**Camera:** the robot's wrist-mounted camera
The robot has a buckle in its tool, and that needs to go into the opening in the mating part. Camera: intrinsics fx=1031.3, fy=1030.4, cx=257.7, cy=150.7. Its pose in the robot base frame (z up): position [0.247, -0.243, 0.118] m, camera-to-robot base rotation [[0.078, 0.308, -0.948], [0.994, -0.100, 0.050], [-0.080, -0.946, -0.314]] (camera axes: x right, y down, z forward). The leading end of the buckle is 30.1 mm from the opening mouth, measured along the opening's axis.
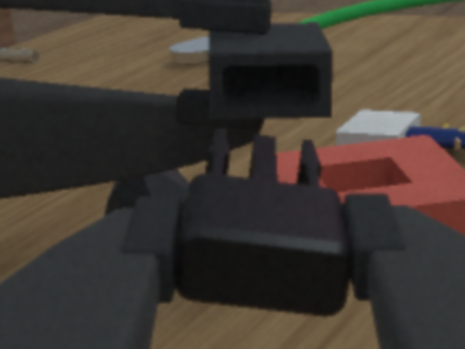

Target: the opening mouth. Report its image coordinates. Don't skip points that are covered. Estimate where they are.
[270, 86]
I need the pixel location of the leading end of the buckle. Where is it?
[261, 155]
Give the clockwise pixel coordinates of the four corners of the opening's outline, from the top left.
[221, 66], [319, 63], [319, 105], [222, 108]
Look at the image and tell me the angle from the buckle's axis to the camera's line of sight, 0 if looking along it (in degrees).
19 deg
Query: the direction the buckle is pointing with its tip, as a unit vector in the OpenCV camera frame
[0.00, -0.33, 0.94]
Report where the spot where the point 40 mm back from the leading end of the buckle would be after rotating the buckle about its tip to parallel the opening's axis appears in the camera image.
[276, 252]
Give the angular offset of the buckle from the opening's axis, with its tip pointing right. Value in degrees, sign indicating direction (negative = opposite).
2
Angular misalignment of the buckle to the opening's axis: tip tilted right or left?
right
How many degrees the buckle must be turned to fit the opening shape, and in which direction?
8° counterclockwise
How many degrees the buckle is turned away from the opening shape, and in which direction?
8° clockwise
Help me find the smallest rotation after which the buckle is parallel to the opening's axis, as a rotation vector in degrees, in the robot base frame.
[0, -1, 2]
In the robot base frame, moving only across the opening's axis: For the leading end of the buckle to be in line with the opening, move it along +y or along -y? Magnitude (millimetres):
+y, 3 mm
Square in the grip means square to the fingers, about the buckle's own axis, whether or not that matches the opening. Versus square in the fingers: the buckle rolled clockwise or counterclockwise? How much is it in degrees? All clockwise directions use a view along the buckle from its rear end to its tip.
clockwise, 8 deg
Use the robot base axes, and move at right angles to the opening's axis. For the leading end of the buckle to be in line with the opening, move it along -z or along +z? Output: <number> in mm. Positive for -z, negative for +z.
-4
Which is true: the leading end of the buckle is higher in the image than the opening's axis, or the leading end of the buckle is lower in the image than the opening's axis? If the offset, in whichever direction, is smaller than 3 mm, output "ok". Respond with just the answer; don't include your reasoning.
lower
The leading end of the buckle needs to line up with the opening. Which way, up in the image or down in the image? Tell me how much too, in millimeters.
up, 4 mm
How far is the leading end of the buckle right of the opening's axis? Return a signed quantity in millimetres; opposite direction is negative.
-3
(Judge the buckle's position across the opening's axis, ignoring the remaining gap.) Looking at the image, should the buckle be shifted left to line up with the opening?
No
